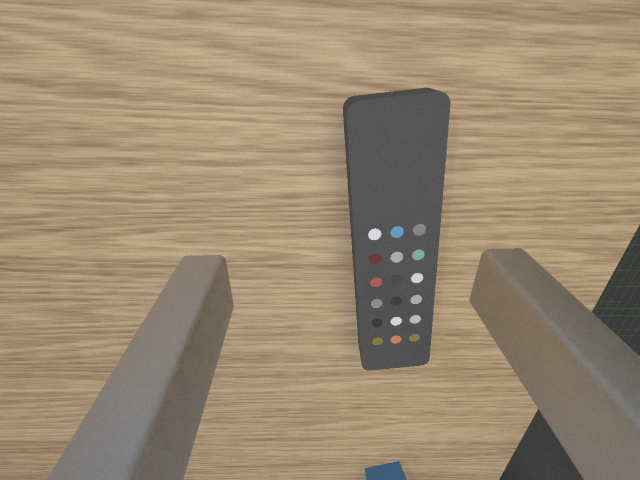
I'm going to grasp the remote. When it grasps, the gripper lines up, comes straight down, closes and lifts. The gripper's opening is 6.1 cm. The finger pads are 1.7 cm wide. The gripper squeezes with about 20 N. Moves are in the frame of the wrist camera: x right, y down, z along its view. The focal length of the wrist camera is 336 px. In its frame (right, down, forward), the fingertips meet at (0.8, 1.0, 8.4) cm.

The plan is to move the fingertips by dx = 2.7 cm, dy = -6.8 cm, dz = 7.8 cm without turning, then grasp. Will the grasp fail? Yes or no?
No

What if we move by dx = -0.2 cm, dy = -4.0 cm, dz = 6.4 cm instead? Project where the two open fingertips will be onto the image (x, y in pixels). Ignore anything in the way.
(265, 173) and (403, 171)

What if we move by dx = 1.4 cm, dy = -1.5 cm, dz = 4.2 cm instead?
(297, 228) and (459, 224)
